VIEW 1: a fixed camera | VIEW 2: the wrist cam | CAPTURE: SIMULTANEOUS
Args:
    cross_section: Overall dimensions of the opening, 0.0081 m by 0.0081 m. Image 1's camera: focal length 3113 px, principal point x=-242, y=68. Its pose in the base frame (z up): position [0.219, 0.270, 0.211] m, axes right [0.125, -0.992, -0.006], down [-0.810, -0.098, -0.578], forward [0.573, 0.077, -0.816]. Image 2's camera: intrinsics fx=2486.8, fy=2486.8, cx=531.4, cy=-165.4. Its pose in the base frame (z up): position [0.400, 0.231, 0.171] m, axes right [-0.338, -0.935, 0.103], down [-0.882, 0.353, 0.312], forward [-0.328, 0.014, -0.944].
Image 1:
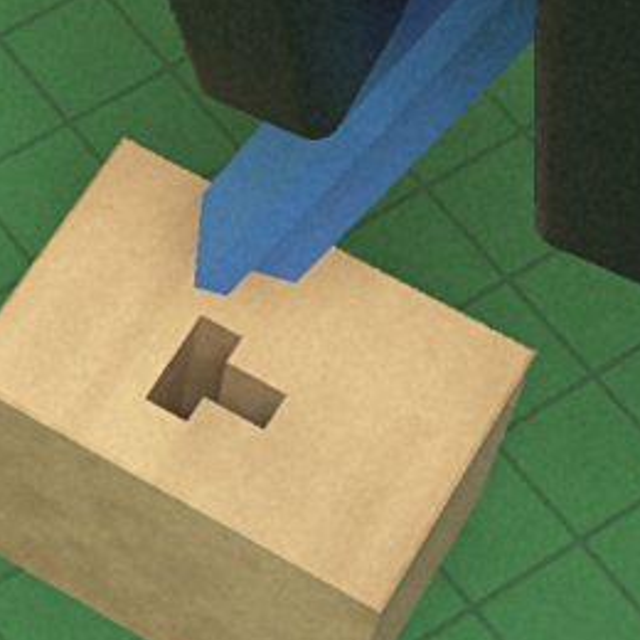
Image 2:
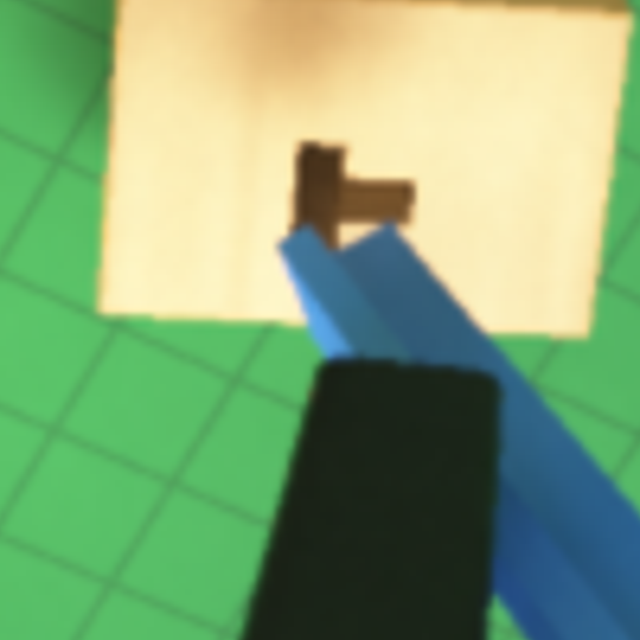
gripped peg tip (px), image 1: x=247, y=254
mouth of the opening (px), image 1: x=224, y=384
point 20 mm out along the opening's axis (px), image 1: x=260, y=229
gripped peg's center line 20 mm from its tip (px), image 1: x=378, y=113
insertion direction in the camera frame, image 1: [0.01, 0.58, 0.82]
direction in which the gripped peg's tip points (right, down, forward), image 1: [-0.27, 0.48, 0.84]
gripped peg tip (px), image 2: x=345, y=263
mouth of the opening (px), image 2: x=353, y=200
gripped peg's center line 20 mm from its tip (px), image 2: x=463, y=414
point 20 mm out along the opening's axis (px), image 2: x=365, y=355
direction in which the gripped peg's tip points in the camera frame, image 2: [-0.38, -0.25, 0.89]
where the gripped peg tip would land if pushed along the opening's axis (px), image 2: x=339, y=169
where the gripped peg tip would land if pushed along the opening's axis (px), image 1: x=224, y=353
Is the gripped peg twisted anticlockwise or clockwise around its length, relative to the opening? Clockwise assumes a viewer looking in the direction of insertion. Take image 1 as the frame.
anticlockwise
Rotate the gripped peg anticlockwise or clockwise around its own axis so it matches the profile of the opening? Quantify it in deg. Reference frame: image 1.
clockwise, 25.1 degrees
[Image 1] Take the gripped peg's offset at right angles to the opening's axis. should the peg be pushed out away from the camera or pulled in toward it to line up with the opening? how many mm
pulled in toward the camera, 2.4 mm
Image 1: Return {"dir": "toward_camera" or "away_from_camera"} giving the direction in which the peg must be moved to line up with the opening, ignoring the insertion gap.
{"dir": "toward_camera"}
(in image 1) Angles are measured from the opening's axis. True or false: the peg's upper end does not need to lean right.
true
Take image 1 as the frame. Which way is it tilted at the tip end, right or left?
left
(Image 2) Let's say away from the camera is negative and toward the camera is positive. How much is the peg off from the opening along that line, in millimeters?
+2.4 mm
